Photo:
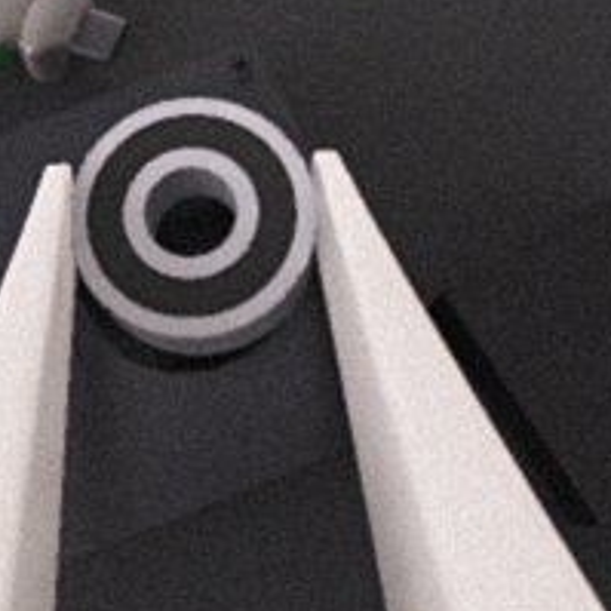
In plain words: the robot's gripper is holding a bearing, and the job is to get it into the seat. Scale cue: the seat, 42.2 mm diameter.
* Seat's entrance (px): [184, 249]
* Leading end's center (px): [198, 236]
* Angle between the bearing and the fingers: 60°
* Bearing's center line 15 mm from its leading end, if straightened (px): [193, 213]
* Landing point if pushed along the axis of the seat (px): [200, 242]
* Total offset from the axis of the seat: 3.1 mm
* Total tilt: 2°
